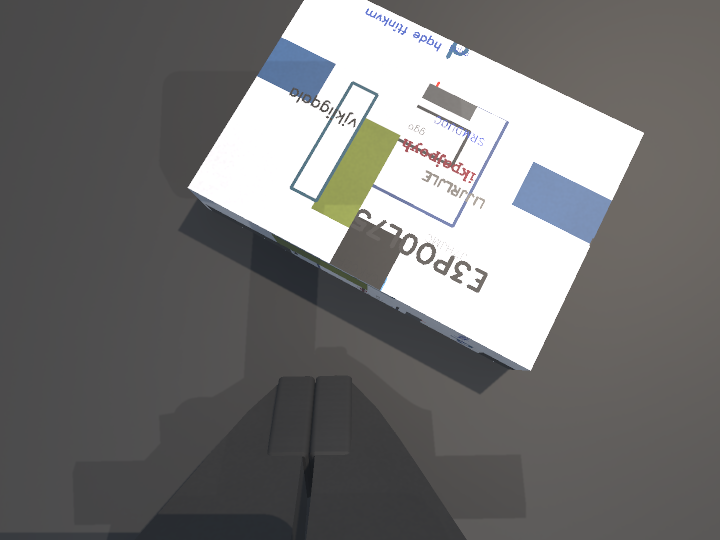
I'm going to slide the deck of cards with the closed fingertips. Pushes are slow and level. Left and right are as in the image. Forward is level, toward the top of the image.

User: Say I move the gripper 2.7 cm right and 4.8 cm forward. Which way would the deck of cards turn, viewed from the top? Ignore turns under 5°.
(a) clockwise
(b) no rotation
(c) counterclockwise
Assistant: c
